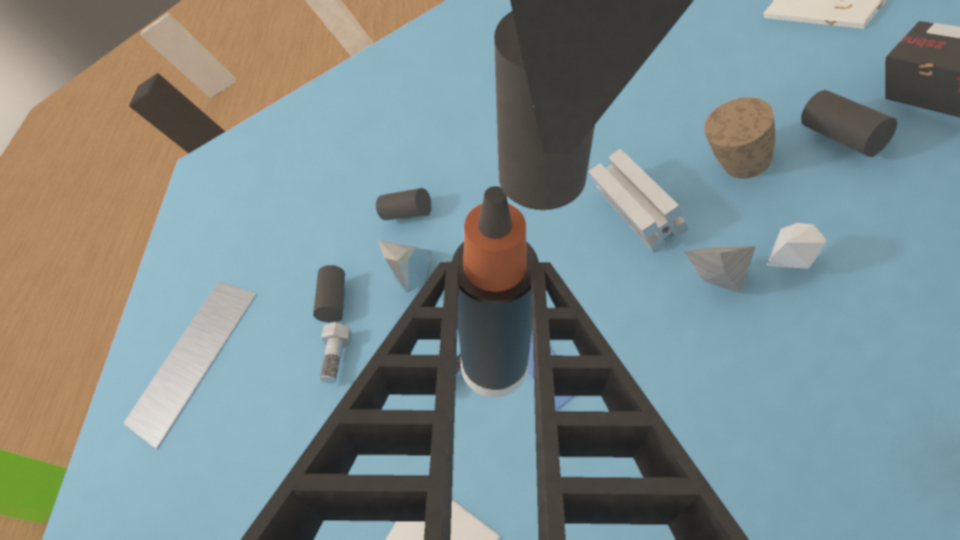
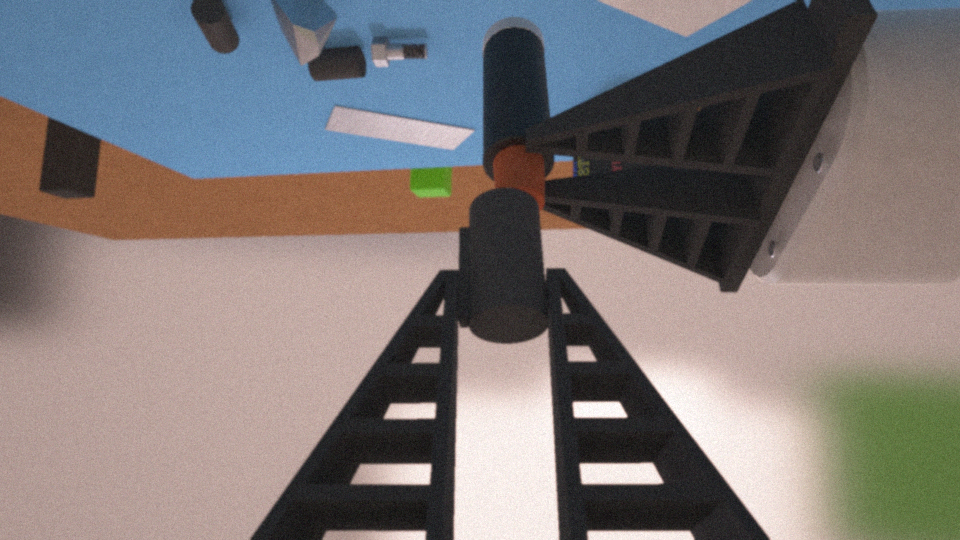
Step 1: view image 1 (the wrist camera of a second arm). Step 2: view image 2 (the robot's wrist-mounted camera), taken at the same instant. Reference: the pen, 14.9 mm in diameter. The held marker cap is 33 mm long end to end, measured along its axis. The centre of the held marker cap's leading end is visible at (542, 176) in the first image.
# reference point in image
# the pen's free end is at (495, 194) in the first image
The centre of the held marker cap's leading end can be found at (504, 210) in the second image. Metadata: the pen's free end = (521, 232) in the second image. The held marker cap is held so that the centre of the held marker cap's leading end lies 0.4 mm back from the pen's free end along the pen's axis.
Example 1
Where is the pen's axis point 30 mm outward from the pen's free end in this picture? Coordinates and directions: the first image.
(495, 71)
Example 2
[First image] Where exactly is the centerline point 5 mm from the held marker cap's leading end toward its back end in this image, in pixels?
(543, 159)
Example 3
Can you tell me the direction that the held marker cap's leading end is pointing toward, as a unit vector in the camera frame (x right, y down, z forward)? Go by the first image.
[0.05, 0.53, 0.84]
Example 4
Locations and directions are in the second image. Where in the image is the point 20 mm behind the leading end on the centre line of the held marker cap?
(506, 275)
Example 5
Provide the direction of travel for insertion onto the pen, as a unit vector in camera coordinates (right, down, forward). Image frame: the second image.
[0.01, -0.81, 0.59]
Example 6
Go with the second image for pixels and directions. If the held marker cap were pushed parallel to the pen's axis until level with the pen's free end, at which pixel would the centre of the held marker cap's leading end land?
(504, 209)
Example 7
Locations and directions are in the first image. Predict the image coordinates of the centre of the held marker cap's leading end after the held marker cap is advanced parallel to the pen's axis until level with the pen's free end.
(542, 177)
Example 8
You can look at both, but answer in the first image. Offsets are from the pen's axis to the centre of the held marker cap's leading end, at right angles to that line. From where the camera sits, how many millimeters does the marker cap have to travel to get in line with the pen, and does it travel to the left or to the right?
9 mm, to the left
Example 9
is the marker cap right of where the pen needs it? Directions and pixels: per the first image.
yes
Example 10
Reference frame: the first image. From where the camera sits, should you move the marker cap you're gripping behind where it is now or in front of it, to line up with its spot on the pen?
In front
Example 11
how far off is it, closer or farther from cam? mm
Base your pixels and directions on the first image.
farther, 5 mm
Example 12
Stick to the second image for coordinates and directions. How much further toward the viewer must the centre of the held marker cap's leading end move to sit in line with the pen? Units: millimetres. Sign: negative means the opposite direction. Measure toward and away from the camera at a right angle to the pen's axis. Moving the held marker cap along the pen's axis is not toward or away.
-10
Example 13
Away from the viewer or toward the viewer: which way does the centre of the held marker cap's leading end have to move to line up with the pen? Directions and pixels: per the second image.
Away
